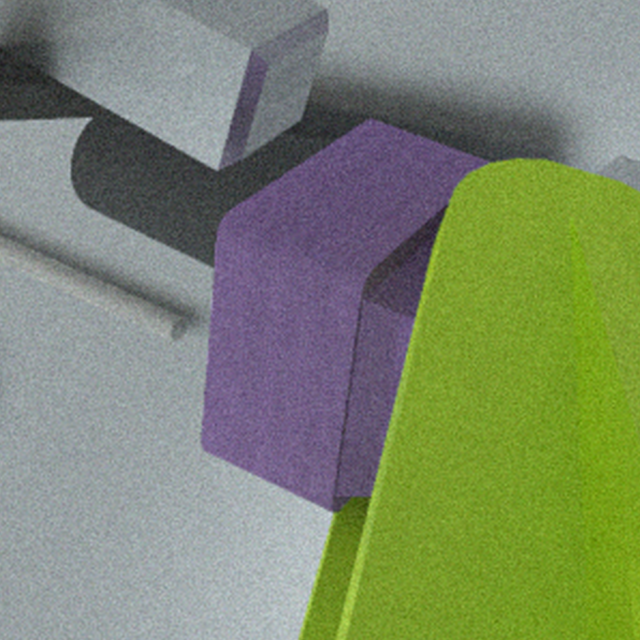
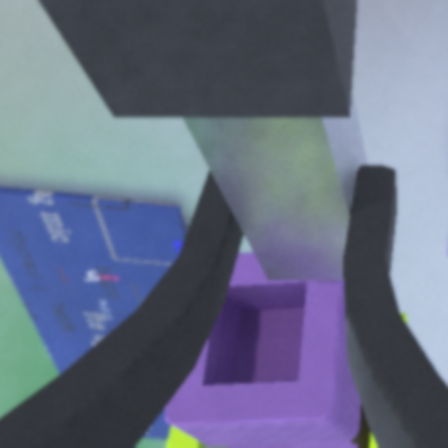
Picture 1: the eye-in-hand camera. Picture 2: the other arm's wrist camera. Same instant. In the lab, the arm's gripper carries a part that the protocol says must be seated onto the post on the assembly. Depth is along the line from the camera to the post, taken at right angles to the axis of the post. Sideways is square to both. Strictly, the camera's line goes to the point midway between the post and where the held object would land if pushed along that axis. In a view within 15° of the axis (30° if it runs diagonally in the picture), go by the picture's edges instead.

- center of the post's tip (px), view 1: (285, 93)
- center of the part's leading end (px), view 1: (290, 276)
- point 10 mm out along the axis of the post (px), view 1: (379, 144)
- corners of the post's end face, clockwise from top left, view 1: (269, 65), (328, 30), (300, 119), (241, 159)
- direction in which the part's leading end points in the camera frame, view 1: [-0.90, -0.31, 0.30]
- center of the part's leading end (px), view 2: (255, 332)
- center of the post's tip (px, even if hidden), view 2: (322, 235)
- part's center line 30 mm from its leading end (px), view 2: (322, 389)
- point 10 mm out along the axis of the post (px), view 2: (330, 258)
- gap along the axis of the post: 9.8 mm
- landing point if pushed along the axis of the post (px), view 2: (243, 313)
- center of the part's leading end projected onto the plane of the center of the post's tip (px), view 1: (196, 222)

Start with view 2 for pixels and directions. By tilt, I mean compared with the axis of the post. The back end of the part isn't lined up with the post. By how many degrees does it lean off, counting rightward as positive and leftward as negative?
+8°

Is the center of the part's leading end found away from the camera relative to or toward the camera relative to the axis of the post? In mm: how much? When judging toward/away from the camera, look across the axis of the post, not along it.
toward, 4.3 mm

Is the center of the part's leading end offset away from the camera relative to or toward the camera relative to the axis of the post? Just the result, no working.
toward

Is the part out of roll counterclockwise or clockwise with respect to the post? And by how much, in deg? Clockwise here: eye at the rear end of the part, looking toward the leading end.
0°

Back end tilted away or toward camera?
toward

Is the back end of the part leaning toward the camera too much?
Yes

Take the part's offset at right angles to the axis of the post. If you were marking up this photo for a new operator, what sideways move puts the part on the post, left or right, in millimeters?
Right, 13.3 mm

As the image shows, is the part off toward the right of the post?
No
